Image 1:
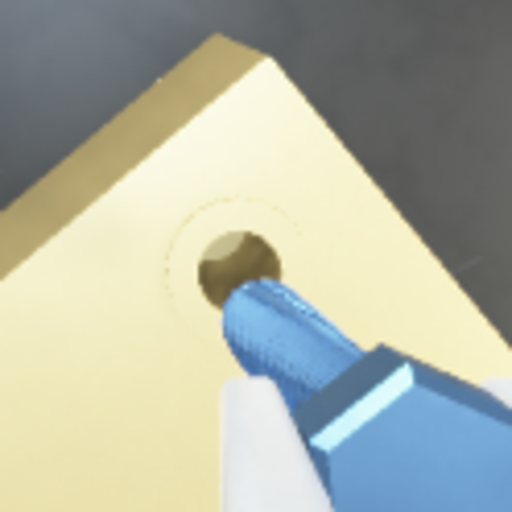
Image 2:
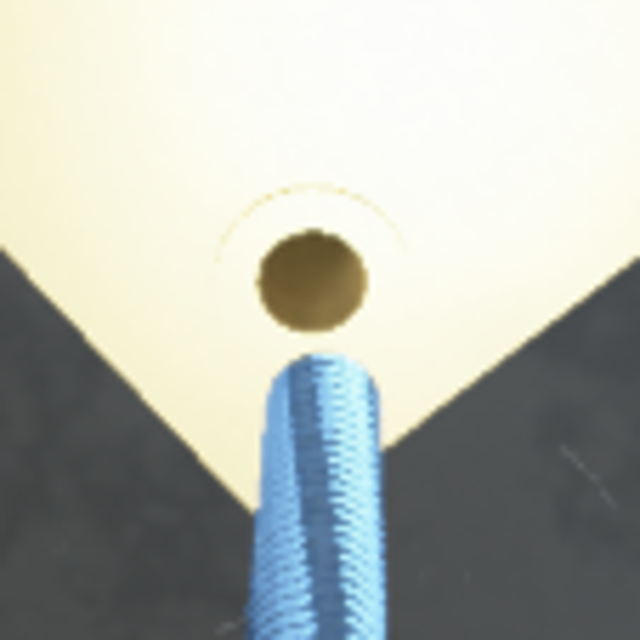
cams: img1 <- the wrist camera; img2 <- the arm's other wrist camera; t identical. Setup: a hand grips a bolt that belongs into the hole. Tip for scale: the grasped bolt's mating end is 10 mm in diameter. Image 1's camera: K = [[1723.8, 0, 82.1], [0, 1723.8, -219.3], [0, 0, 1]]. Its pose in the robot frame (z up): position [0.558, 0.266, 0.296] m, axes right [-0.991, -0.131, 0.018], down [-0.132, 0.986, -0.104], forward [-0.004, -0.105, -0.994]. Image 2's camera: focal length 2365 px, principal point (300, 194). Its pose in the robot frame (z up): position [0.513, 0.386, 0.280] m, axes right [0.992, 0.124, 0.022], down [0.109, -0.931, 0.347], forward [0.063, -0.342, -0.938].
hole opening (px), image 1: (240, 273)
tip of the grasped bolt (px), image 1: (264, 323)
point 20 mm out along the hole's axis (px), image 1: (259, 304)
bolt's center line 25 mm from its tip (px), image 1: (309, 371)
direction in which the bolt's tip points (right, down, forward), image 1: [-0.07, 0.13, 0.99]
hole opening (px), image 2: (312, 282)
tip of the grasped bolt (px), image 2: (323, 401)
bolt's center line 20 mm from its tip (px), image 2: (319, 522)
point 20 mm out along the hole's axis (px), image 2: (318, 370)
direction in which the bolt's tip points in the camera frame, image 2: [0.03, -0.37, 0.93]
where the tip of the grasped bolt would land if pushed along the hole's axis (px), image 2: (314, 276)
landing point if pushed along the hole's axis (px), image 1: (238, 278)
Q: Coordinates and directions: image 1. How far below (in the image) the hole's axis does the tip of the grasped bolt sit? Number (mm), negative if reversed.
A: 1
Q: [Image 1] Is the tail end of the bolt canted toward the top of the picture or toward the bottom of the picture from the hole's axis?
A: up
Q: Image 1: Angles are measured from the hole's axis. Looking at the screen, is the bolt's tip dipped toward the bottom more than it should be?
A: Yes
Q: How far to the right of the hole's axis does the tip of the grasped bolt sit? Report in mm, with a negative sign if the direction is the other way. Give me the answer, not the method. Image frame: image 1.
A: 0
